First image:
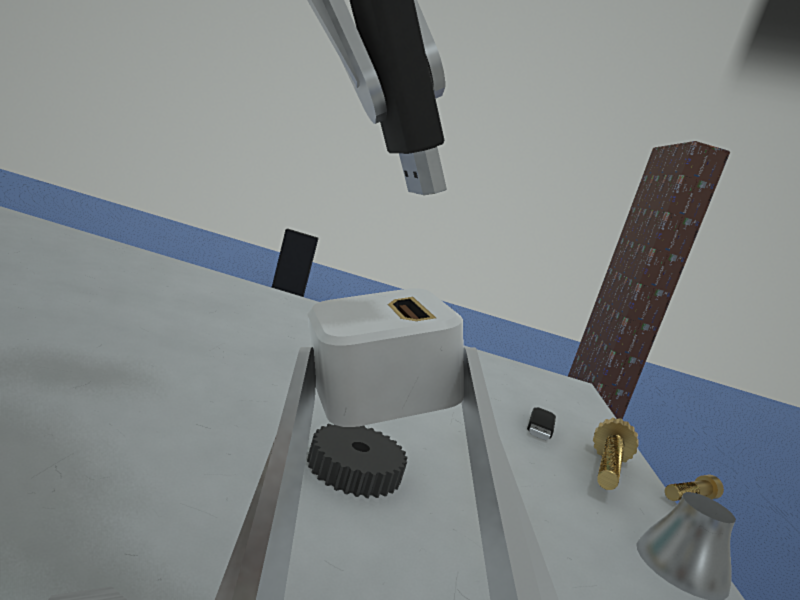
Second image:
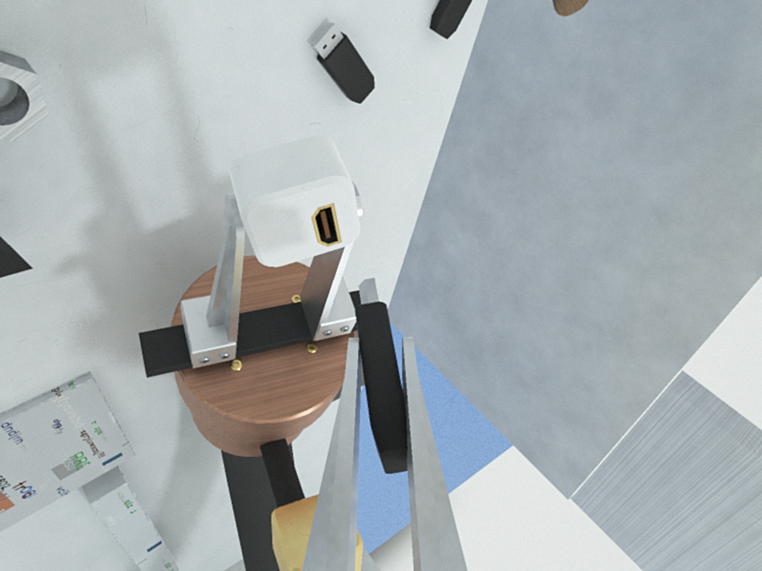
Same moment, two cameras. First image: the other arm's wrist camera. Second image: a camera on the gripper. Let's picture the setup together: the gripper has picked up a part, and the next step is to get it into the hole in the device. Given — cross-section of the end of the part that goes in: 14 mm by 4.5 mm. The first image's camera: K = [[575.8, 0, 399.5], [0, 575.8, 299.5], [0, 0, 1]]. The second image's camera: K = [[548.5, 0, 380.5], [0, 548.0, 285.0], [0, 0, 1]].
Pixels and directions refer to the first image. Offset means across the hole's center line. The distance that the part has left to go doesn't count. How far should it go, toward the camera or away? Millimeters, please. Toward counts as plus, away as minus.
-1 mm
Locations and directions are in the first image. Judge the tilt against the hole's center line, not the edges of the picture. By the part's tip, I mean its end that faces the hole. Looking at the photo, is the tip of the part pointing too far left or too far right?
It's pointing too far right.
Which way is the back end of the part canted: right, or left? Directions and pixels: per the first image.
It's canted left.
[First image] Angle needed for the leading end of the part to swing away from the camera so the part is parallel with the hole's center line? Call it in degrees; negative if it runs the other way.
-1
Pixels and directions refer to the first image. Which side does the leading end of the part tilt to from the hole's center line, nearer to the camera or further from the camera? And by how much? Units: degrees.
1° further
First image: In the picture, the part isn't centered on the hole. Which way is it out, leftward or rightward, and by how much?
Rightward, 5 mm
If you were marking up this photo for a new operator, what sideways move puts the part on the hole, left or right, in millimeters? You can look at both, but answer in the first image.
Left, 5 mm
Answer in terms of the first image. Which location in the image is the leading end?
(425, 191)
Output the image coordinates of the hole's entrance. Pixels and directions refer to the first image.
(409, 309)
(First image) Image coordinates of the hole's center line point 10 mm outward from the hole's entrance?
(406, 266)
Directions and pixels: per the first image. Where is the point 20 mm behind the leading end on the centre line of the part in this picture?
(402, 94)
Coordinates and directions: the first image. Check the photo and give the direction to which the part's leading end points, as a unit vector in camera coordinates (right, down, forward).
[0.24, 0.92, 0.32]
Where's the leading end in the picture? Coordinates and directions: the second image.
(369, 295)
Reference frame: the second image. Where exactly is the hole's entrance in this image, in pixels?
(326, 226)
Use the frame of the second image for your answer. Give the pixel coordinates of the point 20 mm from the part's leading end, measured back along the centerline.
(379, 358)
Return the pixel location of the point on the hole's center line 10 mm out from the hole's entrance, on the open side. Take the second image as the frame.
(335, 250)
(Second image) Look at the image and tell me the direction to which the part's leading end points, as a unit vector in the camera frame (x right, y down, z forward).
[-0.14, -0.76, 0.64]
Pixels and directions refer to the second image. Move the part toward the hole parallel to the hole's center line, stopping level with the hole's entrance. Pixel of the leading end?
(341, 227)
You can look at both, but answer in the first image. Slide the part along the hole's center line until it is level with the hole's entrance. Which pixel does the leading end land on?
(430, 309)
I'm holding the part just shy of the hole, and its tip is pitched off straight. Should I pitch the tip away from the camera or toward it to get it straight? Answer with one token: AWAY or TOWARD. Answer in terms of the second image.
TOWARD
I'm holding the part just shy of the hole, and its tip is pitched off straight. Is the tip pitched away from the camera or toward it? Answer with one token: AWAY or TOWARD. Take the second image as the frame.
AWAY
